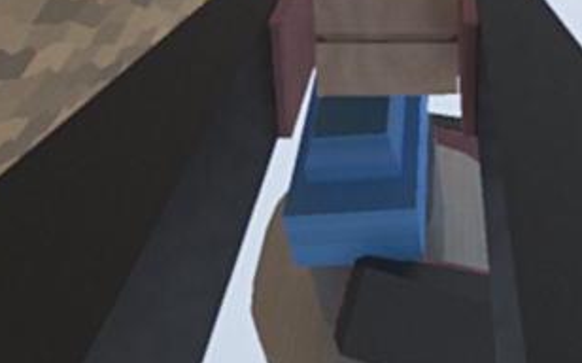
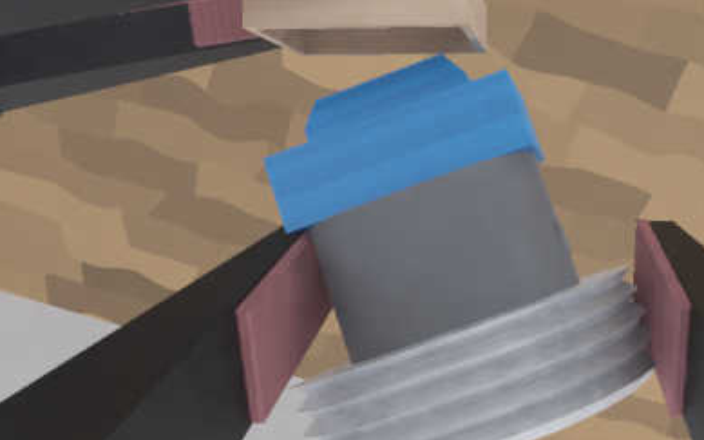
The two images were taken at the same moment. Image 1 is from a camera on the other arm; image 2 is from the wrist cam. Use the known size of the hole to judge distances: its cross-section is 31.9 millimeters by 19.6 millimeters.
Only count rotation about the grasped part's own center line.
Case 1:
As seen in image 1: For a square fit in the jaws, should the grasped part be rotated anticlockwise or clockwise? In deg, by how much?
7° anticlockwise

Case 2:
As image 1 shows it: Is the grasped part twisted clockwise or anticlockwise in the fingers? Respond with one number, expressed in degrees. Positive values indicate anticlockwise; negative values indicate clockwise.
-7
